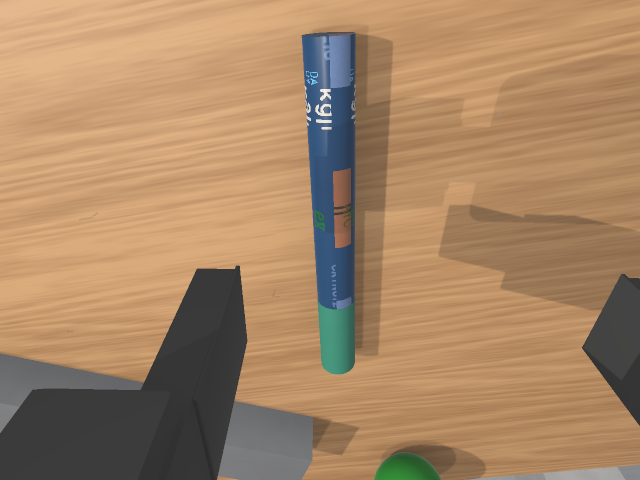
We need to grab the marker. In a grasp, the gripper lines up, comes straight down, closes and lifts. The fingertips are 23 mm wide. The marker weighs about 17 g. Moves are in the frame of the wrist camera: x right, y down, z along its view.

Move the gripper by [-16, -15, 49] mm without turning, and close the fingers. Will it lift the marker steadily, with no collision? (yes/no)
no

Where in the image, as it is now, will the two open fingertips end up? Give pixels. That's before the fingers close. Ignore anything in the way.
[225, 241] and [457, 247]

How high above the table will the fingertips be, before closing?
18 mm
